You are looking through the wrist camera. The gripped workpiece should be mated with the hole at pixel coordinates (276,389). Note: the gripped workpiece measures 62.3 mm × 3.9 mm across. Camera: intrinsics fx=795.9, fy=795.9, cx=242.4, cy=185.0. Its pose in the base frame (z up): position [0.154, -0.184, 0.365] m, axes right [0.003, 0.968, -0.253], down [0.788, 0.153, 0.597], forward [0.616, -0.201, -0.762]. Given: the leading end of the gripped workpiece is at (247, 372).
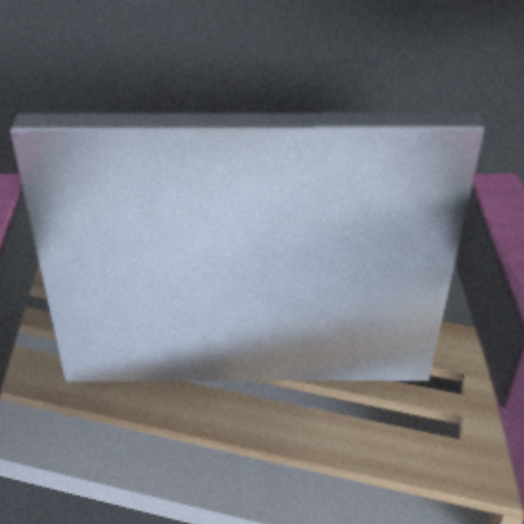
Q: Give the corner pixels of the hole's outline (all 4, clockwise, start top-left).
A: (112, 343), (462, 416), (461, 440), (102, 363)
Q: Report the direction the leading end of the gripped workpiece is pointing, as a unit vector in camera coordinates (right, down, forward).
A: [0.00, 0.79, 0.62]
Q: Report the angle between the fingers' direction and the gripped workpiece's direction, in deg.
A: 89
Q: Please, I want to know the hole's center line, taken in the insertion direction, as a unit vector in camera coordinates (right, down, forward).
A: [0.00, 0.79, 0.62]
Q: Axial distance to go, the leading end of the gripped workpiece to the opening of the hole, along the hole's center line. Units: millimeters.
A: 2.9 mm
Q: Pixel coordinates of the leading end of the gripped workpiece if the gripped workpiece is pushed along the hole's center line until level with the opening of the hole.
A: (247, 383)
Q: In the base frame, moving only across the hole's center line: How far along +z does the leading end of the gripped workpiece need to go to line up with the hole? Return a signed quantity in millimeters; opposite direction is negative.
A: -0.1
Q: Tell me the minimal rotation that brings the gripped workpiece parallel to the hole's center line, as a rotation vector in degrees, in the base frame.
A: [0, 0, 0]
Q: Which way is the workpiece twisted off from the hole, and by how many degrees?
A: Counterclockwise, 15°
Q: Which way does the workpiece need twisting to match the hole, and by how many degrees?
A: Clockwise, 15°
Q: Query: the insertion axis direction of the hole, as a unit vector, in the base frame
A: [1.00, 0.00, 0.00]
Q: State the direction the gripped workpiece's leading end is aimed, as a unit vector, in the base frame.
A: [1.00, 0.00, 0.00]
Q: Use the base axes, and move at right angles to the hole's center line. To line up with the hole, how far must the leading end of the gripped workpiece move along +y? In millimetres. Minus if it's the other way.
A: 5.3
